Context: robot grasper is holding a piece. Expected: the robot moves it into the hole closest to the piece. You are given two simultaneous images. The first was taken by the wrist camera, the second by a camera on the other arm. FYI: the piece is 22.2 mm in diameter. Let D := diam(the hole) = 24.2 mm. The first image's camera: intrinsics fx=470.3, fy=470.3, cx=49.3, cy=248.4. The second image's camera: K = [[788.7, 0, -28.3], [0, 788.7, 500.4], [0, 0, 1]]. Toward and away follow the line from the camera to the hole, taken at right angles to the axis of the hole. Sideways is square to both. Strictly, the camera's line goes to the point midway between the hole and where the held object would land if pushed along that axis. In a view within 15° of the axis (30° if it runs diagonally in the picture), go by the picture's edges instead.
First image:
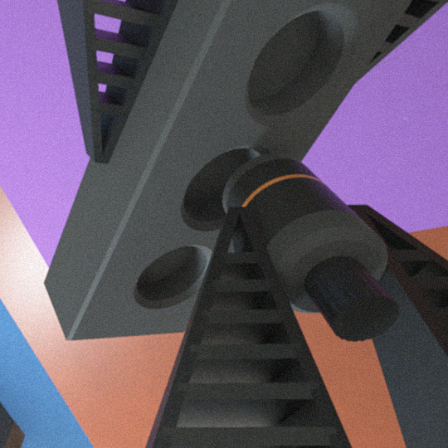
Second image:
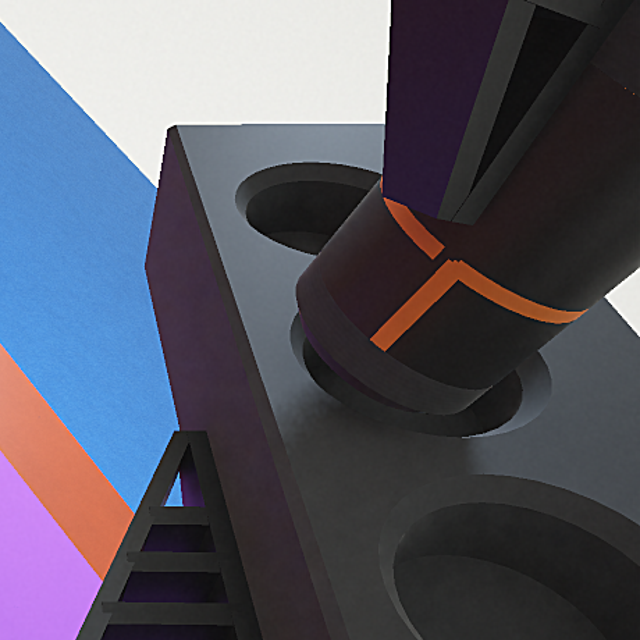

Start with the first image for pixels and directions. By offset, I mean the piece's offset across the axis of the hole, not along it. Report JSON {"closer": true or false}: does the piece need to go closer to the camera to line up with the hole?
{"closer": true}

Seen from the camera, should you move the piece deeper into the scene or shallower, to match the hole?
Shallower

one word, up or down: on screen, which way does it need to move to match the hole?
down

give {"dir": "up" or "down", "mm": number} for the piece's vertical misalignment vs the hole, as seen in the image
{"dir": "up", "mm": 7}

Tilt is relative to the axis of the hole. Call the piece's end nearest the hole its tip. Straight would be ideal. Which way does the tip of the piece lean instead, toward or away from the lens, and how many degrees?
Away from the lens, 19.8°

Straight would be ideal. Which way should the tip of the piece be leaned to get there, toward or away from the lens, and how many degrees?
Toward the lens, 19.8°
